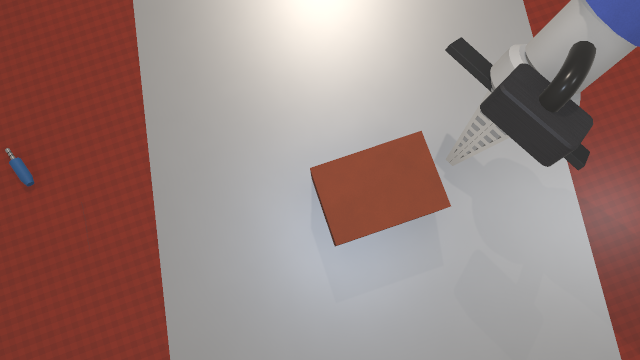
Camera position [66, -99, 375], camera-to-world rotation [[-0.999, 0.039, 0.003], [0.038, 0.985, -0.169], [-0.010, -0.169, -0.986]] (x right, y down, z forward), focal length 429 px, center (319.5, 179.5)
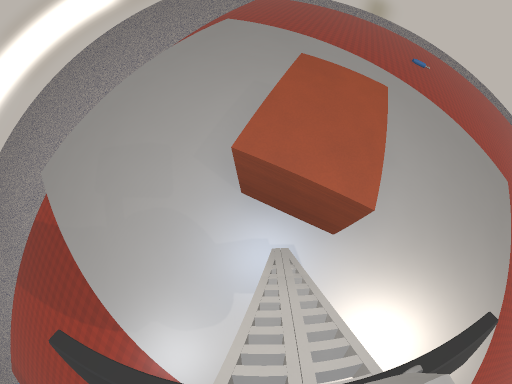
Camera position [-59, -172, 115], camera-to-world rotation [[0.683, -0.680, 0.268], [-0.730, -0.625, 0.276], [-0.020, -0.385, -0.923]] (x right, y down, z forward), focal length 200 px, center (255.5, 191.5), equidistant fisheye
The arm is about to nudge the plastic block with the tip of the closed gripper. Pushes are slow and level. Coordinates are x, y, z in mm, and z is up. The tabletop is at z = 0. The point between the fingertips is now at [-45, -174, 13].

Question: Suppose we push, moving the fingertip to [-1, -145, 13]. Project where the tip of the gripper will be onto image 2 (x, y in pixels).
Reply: [291, 164]

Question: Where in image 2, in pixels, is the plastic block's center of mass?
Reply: [321, 134]

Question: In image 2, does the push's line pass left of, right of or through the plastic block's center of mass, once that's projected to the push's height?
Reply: Left of it

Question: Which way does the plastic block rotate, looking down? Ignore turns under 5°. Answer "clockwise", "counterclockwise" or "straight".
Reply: clockwise

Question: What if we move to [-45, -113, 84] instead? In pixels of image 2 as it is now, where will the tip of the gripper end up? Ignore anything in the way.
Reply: [146, 81]

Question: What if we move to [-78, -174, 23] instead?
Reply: [232, 303]

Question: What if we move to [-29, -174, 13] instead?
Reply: [300, 230]
